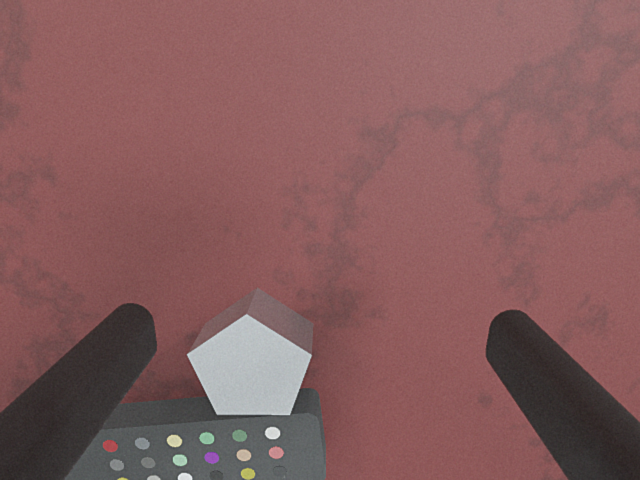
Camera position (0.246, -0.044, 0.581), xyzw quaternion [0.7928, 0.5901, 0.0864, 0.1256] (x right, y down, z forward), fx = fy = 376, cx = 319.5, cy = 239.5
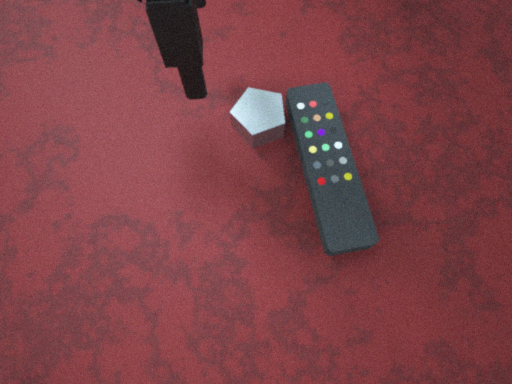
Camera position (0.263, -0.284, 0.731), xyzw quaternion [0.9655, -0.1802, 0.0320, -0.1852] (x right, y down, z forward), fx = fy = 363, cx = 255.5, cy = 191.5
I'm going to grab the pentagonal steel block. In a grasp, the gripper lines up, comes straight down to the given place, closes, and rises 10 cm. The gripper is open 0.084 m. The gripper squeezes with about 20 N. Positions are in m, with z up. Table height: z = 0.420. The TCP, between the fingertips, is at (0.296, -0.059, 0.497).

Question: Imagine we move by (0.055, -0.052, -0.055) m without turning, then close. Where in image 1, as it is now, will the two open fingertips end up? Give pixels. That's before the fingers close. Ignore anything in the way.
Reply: (154, 398) and (340, 401)

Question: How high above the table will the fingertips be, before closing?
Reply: 0.021 m

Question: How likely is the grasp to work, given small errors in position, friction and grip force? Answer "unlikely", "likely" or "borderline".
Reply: likely
